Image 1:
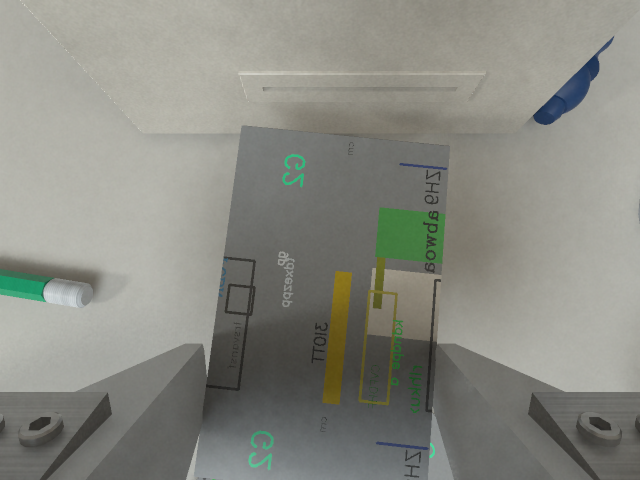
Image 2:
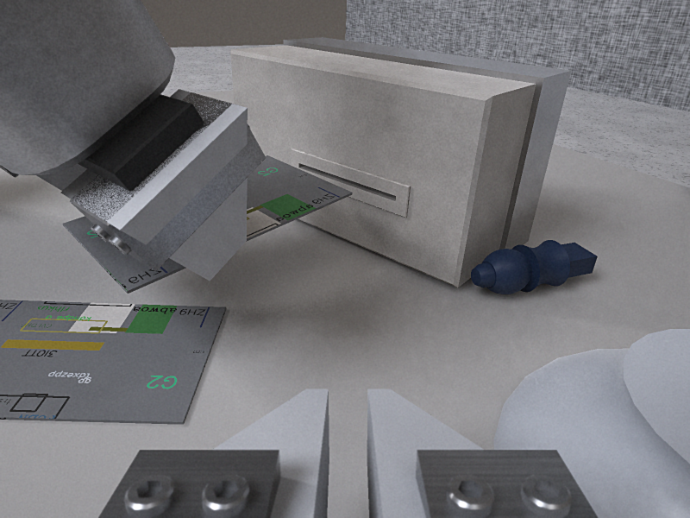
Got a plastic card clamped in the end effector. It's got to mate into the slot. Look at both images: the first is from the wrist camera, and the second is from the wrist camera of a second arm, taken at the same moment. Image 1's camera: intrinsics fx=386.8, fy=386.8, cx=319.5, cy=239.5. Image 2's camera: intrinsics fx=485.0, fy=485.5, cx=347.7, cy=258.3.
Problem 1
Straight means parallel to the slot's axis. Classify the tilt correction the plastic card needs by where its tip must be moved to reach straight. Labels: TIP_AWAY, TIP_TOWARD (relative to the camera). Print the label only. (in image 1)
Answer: TIP_AWAY
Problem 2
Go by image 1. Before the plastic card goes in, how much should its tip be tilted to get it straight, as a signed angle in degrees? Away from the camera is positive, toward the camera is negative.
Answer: +5°
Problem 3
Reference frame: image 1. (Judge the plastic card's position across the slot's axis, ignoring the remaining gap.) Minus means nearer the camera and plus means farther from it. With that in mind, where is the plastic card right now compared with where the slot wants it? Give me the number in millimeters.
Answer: -7.0 mm
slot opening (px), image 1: (359, 89)
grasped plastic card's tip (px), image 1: (345, 135)
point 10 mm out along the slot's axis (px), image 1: (360, 121)
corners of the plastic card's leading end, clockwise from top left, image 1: (246, 125), (444, 145), (443, 146), (247, 126)
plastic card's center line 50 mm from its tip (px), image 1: (325, 331)
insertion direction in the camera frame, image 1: [0.00, -0.98, 0.21]
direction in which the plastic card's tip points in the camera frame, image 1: [0.11, -0.99, 0.12]
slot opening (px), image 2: (343, 180)
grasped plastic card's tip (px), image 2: (307, 173)
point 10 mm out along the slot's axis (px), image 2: (328, 186)
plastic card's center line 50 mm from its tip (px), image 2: (196, 215)
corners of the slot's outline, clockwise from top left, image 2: (299, 163), (395, 196), (395, 201), (299, 167)
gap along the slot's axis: 17.9 mm
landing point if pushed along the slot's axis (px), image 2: (336, 163)
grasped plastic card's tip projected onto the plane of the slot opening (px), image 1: (344, 74)
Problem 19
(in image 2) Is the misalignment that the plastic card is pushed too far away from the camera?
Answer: Yes
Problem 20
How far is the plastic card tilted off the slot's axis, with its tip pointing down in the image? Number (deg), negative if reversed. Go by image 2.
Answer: -2
